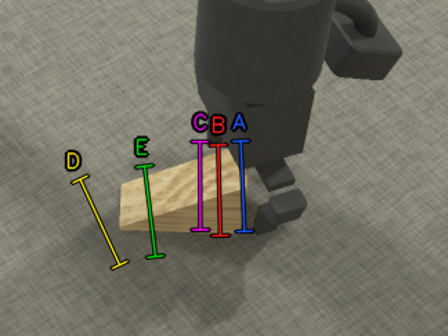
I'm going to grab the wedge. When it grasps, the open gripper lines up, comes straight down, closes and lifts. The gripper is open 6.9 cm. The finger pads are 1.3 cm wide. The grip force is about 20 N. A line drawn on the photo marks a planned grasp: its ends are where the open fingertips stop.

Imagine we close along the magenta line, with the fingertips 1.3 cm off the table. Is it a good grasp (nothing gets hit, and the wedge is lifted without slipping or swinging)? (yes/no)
yes
